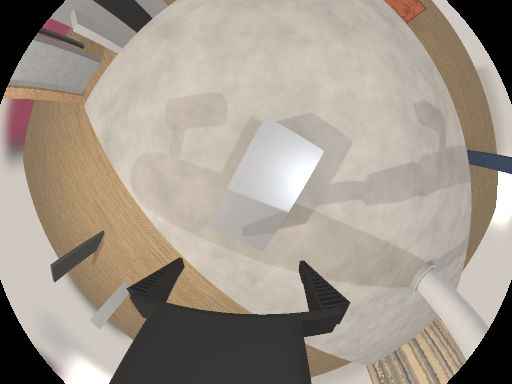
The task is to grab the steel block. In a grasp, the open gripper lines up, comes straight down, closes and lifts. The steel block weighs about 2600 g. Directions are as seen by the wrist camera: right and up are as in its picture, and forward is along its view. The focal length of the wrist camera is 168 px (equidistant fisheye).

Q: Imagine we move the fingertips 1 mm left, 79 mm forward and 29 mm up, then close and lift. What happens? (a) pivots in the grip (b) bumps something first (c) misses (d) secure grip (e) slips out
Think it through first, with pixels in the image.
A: Open fingertips: (206, 217) and (283, 217)
Their height above the table: 4 mm
Way in: clear.
The fingers overlap it by 41 mm from their tips.
They meet a corner or a slope.
That's too steep for friction to hold.
Answer: e

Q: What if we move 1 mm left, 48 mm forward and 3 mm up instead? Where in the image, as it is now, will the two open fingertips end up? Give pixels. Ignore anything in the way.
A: (199, 244) and (287, 244)

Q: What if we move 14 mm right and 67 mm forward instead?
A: (216, 242) and (296, 241)

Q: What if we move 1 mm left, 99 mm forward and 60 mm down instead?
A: (213, 272) and (279, 274)

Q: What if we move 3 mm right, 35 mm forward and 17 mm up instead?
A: (197, 235) and (294, 235)
